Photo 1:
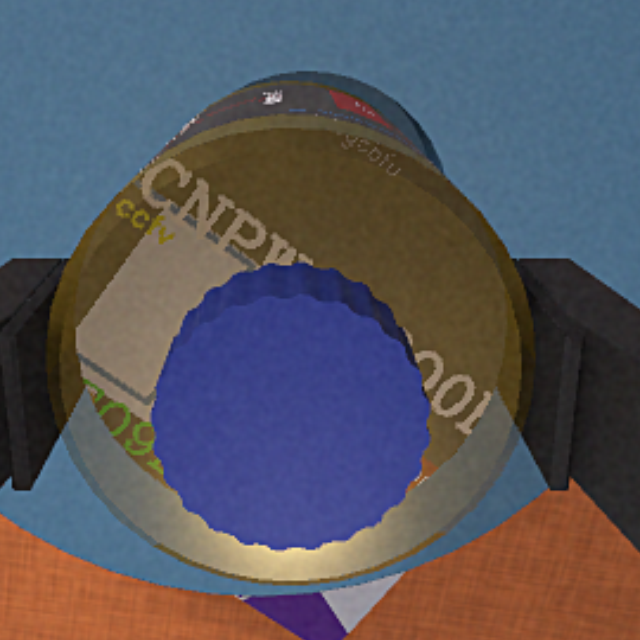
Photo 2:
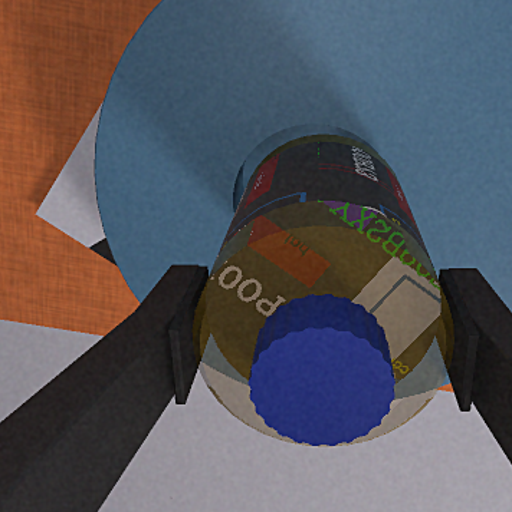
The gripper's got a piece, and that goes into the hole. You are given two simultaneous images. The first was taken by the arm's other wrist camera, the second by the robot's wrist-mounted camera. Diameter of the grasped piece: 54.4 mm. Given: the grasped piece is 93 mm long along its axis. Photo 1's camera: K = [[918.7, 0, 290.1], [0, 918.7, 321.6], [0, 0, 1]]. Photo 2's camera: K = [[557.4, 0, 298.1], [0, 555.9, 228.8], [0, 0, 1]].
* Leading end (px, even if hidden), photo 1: (290, 225)
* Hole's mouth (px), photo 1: (307, 218)
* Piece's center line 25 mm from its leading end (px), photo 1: (290, 256)
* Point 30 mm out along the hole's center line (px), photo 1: (310, 254)
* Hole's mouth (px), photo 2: (313, 204)
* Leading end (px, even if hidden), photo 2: (323, 211)
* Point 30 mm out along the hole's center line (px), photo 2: (311, 238)
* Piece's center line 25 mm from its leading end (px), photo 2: (322, 241)
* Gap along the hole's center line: 6.7 mm
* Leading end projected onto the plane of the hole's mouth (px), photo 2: (323, 204)
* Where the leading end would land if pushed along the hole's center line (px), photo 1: (290, 218)
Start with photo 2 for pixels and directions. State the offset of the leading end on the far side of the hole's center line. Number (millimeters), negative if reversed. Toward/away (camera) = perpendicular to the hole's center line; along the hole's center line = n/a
0.0
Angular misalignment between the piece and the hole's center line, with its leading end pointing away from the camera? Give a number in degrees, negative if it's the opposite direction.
0
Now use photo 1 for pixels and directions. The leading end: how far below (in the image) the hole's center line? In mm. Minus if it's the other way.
-0.1
